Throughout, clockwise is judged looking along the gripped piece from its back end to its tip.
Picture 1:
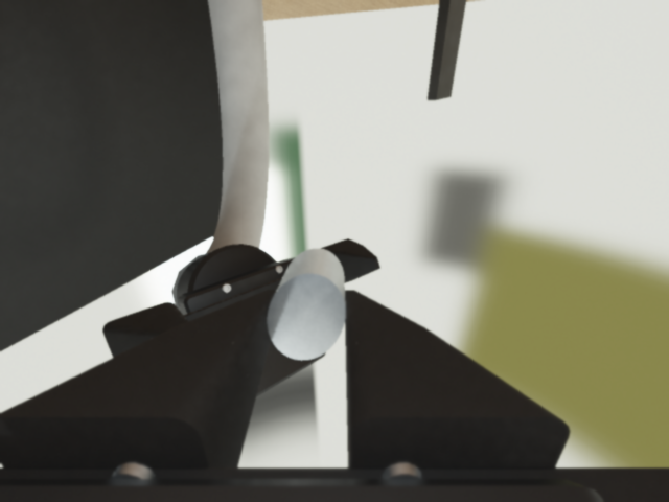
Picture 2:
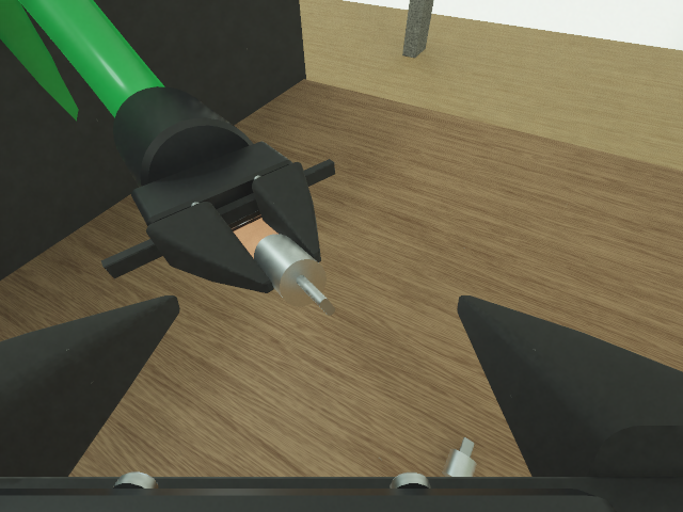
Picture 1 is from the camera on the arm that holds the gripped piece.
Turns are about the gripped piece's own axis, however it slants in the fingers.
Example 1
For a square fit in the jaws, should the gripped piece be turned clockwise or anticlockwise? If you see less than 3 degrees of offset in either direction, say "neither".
anticlockwise
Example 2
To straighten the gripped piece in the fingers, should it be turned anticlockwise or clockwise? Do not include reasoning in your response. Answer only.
anticlockwise
